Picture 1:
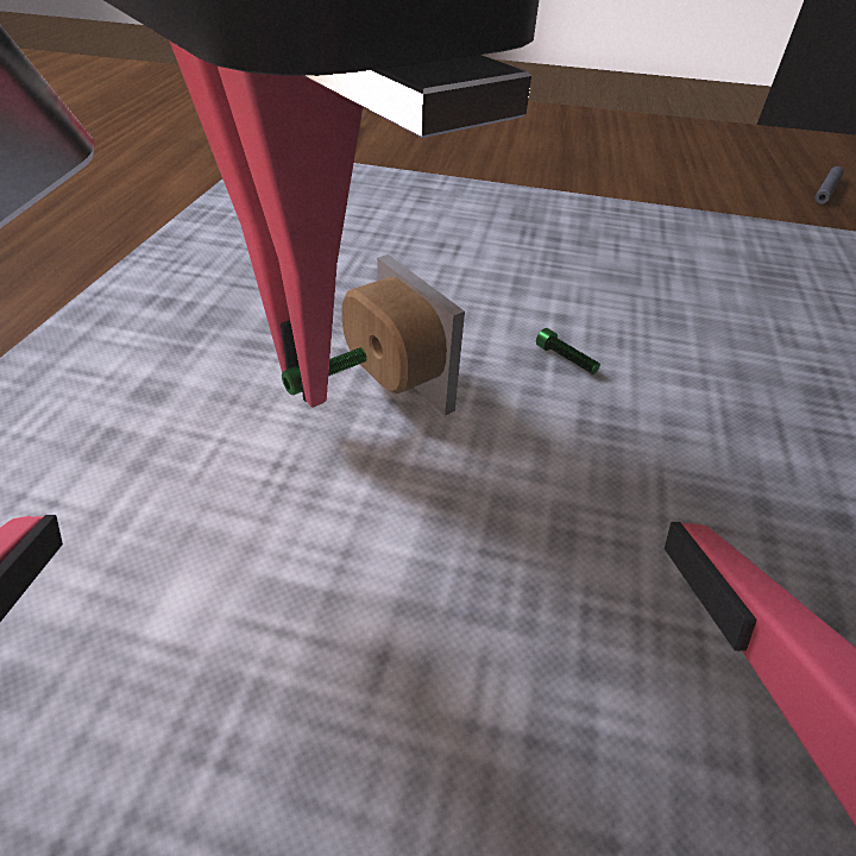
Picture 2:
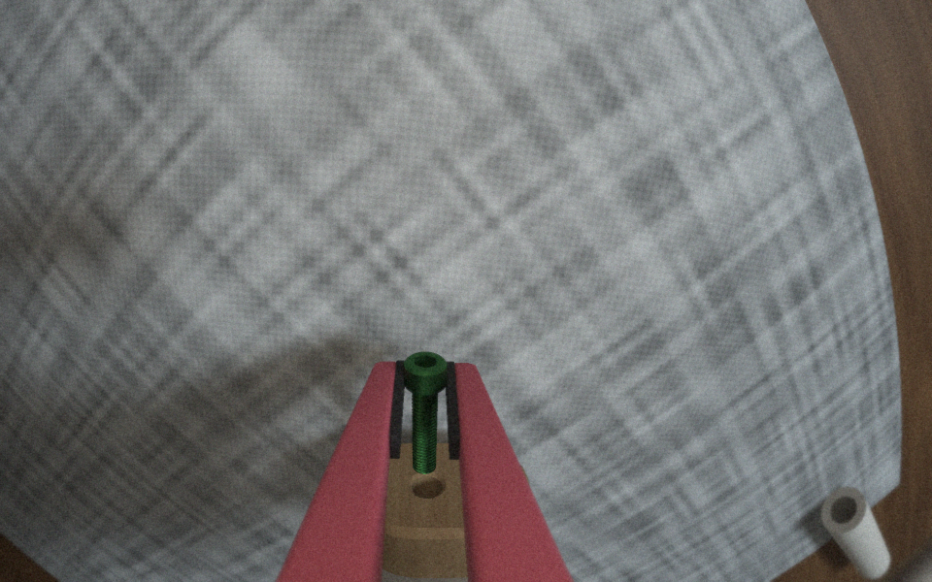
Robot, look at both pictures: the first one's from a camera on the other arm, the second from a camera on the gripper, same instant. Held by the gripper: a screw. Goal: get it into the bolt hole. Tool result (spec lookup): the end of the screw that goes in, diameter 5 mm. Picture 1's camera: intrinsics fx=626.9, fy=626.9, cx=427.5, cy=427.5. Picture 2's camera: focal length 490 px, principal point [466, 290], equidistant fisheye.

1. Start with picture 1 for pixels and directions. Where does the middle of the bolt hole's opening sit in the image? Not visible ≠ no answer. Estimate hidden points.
[375, 347]

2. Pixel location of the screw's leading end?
[363, 354]

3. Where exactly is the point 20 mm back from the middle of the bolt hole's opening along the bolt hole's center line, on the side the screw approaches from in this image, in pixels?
[319, 368]

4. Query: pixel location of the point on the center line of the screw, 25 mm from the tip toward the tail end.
[290, 382]

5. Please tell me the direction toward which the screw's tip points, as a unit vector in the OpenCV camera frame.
[0.80, -0.38, 0.46]

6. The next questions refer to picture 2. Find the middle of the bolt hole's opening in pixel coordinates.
[426, 484]

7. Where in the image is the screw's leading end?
[424, 466]

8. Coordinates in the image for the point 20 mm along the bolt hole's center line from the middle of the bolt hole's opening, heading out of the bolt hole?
[427, 412]

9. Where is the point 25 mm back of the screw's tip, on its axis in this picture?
[425, 367]

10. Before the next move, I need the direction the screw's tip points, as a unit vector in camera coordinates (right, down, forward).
[-0.05, 0.91, 0.41]

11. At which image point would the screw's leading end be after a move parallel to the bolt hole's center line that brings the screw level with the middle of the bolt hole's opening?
[424, 483]

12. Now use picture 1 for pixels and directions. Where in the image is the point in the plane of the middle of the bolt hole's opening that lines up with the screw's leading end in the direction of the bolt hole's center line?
[376, 349]

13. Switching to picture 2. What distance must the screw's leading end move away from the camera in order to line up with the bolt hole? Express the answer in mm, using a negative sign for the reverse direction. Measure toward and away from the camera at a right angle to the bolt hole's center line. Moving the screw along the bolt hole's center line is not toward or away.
0

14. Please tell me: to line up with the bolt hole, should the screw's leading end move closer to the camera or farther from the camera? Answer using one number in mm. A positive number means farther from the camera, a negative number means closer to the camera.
0
